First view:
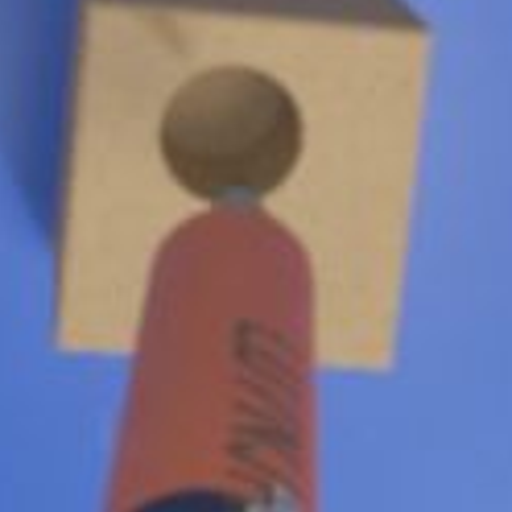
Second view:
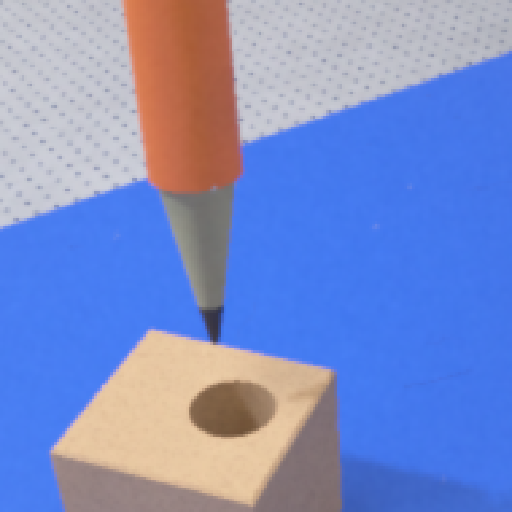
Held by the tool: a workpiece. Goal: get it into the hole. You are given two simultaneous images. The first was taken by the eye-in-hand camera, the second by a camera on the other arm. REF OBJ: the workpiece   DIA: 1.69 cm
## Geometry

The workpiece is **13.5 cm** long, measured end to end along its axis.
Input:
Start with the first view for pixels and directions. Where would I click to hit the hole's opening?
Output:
(231, 135)

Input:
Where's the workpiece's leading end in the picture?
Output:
(240, 185)

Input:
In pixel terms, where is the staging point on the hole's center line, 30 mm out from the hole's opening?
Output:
(254, 198)

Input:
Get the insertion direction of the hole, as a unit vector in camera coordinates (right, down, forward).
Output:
[-0.16, -0.19, 0.97]

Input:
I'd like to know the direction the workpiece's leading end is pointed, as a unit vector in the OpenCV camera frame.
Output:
[-0.05, -0.23, 0.97]

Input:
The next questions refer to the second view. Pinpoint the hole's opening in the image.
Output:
(232, 408)

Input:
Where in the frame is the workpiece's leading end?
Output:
(215, 342)

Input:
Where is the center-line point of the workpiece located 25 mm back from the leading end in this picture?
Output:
(201, 222)

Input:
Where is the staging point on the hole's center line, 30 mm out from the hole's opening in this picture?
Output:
(218, 284)

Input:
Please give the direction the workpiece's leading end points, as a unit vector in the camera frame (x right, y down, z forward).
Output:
[0.03, 0.80, 0.61]

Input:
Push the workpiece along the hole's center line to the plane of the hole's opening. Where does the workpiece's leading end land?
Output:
(223, 405)

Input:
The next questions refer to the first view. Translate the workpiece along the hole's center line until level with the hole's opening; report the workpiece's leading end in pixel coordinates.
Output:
(229, 152)

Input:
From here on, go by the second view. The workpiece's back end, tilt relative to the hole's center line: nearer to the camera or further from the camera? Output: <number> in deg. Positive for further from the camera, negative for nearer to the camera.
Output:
7

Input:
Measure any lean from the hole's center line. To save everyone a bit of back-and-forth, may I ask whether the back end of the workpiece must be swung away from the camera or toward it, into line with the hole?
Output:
Toward

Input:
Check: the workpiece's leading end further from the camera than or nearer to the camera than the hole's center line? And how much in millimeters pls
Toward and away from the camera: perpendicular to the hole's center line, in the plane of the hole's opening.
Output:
1.1 mm further

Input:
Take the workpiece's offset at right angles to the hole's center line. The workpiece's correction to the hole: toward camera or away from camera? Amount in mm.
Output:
Toward camera, 1.1 mm.

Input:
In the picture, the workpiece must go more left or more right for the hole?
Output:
More right

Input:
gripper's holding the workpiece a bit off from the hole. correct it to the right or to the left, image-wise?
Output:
to the right

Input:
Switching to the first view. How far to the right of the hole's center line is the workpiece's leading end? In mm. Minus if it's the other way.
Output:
-0.3
